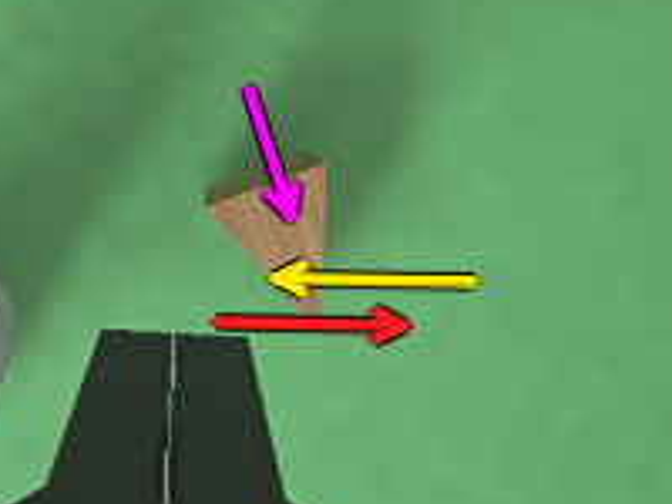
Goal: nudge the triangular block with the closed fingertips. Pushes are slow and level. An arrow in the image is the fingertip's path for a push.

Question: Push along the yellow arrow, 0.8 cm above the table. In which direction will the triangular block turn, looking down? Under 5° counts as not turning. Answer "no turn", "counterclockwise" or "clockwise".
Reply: clockwise
